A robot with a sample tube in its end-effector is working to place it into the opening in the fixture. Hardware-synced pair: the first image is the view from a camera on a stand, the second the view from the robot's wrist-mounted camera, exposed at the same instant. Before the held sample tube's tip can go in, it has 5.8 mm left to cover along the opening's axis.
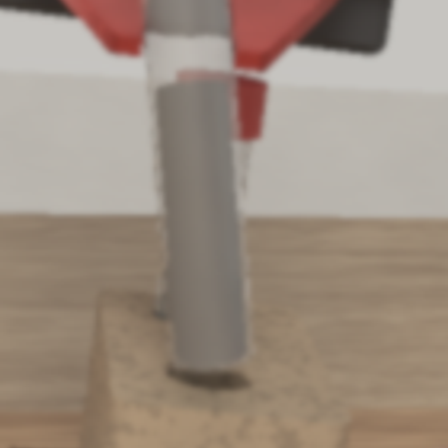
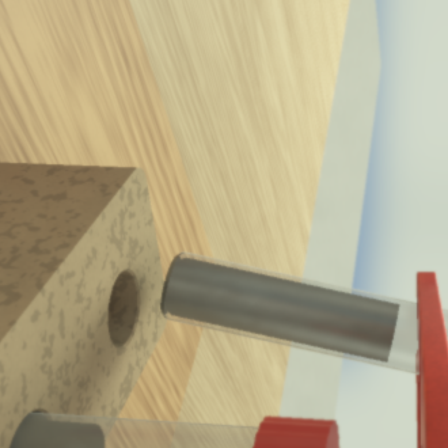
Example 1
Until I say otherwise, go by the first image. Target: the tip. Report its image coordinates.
(212, 361)
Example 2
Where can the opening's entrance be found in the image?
(209, 376)
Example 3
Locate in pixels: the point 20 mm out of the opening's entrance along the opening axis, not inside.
(223, 266)
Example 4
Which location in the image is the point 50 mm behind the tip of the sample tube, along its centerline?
(190, 73)
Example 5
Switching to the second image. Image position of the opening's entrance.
(124, 308)
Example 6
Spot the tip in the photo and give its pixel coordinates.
(171, 284)
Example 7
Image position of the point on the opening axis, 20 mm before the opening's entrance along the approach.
(222, 314)
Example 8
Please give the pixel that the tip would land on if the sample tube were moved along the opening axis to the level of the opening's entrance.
(144, 283)
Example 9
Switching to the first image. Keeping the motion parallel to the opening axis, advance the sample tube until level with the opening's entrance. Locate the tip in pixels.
(207, 394)
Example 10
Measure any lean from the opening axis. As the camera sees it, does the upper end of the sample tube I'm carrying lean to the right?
No
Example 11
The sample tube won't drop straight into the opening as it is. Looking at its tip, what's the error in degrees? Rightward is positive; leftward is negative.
+12°
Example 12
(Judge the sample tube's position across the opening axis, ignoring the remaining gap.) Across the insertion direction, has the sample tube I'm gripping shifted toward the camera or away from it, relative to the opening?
It has shifted toward the camera.
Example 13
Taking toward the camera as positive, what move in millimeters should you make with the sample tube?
-11 mm
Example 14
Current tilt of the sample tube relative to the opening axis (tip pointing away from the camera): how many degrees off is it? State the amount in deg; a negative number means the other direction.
1
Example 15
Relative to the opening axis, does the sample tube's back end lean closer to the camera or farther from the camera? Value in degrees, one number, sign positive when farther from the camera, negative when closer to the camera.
-1
